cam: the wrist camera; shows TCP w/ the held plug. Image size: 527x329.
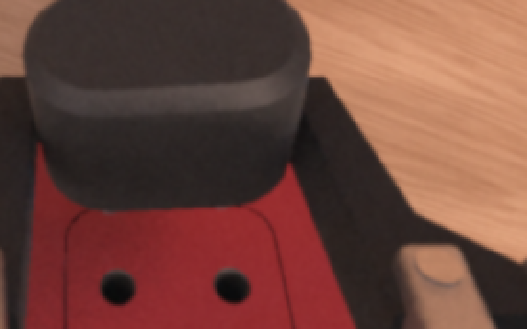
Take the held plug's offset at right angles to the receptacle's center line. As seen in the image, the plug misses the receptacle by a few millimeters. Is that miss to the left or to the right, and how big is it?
To the left, 3.3 mm
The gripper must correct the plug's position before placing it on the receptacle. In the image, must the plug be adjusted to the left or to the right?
To the right
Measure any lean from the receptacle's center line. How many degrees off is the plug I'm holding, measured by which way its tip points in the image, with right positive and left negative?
3°
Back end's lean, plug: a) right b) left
b
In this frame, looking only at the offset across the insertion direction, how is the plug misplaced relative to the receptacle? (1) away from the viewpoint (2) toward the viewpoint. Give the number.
1
